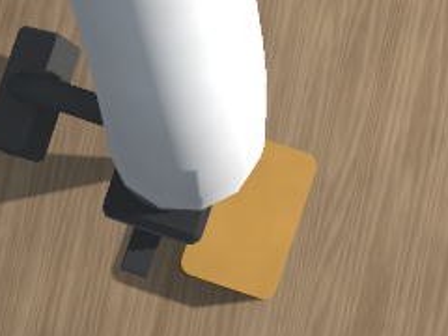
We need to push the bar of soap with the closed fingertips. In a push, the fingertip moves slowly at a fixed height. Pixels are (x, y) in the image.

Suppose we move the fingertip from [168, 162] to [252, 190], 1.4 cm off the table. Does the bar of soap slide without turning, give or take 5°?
No
